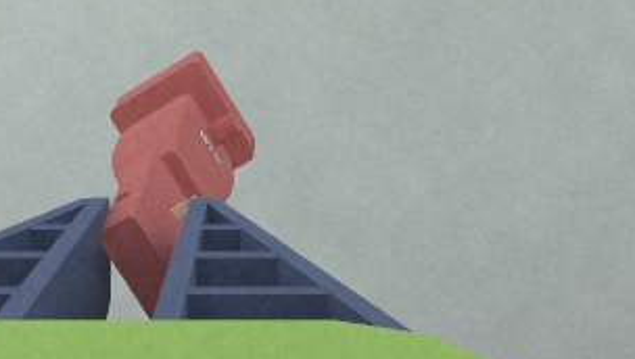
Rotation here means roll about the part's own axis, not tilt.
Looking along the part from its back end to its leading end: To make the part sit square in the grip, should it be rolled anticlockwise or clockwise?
Clockwise
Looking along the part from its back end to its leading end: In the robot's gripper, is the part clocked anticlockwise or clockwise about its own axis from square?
Anticlockwise
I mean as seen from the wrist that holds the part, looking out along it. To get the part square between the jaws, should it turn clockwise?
Yes
